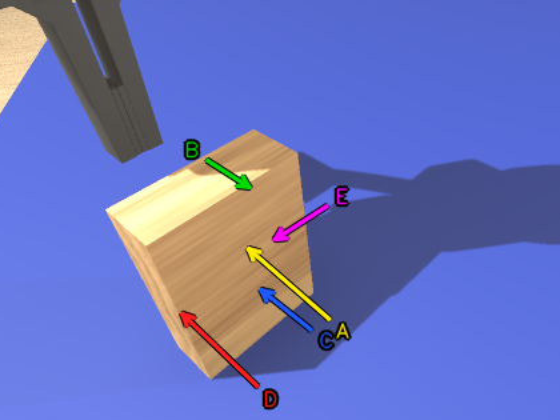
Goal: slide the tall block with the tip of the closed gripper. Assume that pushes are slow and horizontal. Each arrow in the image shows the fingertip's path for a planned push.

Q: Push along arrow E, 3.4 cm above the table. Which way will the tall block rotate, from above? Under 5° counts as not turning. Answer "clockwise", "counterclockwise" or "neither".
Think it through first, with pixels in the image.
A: The push goes from (326, 206) to (275, 239).
In the image, it goes mostly left.
The center of mass is at (231, 260). Projected to the push's height, it's at (234, 269).
The push's line passes through the center of mass.
Pushing left, through the center of mass, slides it with almost no turn.
Answer: neither
